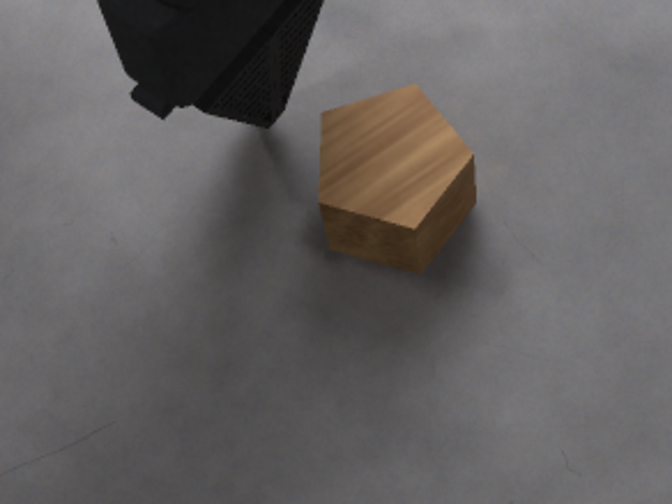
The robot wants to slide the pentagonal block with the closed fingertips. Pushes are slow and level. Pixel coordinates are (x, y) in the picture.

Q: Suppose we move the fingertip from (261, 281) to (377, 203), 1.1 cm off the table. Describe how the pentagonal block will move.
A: It slides along with almost no turn.
